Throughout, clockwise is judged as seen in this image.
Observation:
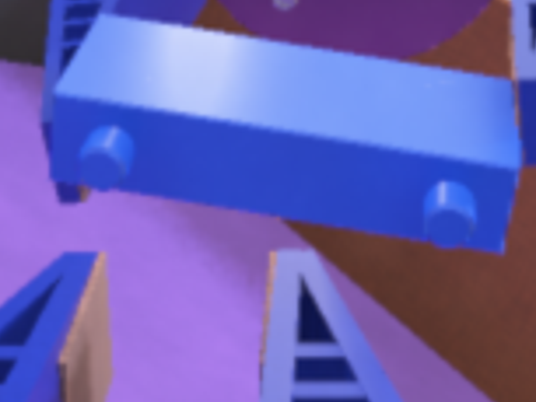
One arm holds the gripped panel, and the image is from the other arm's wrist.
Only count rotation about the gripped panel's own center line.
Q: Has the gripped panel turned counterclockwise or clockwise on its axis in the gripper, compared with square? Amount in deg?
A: 16 deg clockwise
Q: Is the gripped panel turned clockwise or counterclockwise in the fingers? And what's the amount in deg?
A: 16 deg clockwise
